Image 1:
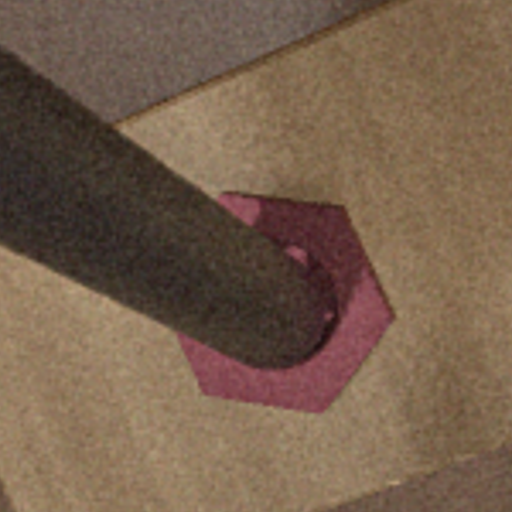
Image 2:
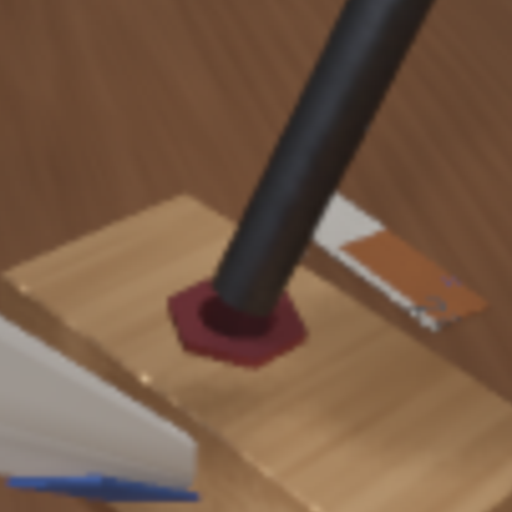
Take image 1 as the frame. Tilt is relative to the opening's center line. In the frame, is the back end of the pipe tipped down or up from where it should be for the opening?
up
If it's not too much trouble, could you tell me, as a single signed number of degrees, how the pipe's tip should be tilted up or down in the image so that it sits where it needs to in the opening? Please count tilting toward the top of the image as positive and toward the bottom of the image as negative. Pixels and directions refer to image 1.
+19°
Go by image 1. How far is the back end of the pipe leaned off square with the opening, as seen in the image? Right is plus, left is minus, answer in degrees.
-2°
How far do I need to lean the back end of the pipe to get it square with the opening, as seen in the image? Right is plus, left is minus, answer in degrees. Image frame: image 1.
2°
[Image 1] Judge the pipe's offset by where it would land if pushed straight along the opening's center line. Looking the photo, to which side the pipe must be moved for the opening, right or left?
Left
